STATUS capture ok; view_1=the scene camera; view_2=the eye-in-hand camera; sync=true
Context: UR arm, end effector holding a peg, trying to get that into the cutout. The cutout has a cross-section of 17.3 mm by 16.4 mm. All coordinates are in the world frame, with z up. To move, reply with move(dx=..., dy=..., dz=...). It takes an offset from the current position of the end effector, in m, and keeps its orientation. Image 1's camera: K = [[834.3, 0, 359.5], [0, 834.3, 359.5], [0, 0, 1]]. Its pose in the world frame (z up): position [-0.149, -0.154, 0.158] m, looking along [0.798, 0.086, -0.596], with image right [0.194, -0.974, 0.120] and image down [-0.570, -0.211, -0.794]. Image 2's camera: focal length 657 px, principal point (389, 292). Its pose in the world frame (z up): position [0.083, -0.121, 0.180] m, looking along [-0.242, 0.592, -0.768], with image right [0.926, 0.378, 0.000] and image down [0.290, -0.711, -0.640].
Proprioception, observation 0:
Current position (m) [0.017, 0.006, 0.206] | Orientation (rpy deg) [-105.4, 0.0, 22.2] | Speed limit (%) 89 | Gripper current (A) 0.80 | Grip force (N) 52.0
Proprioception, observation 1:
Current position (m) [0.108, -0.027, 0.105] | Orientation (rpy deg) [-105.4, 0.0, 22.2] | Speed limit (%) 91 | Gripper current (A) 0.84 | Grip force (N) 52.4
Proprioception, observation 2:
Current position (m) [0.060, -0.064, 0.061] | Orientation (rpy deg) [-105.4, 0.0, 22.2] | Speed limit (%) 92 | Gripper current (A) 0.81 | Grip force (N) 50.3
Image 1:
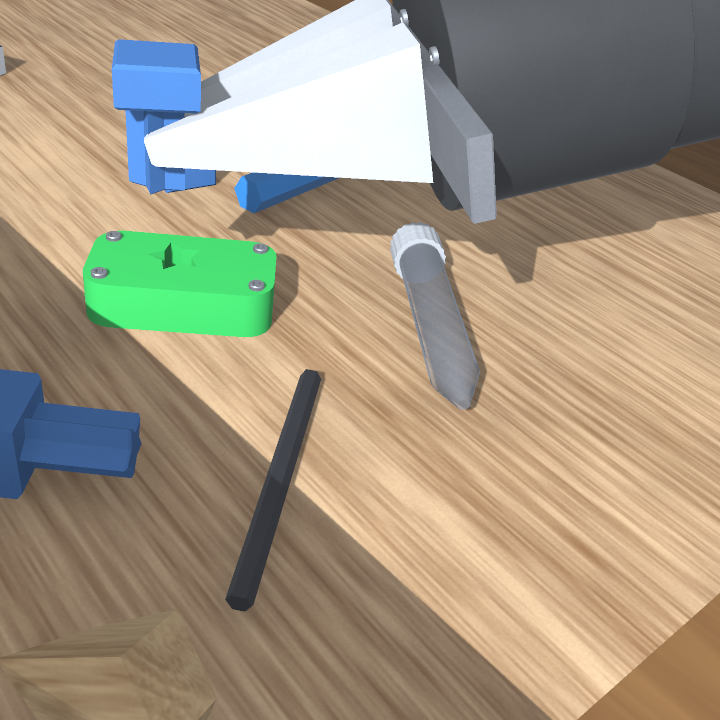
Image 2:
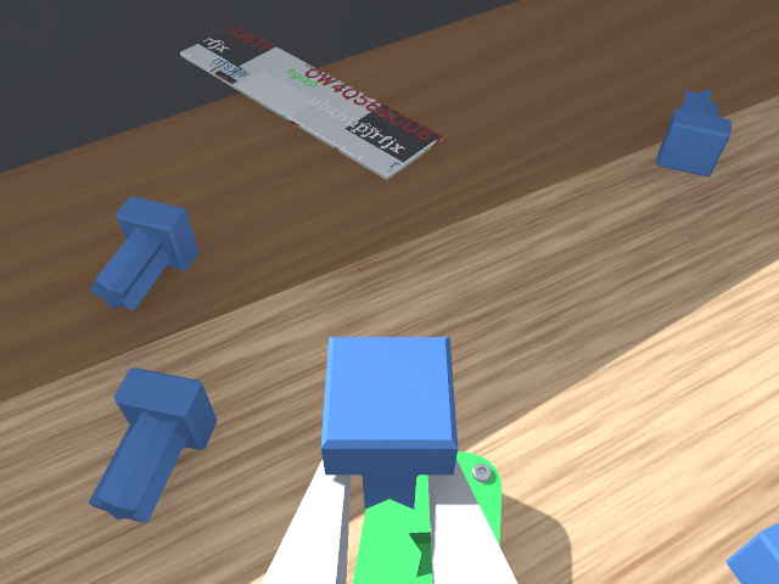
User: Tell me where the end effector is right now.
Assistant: [0.060, -0.064, 0.061]
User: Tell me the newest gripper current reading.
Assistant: 0.81 A
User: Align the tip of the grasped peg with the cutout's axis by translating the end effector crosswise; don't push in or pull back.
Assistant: move(dx=0.013, dy=0.001, dz=0.000)
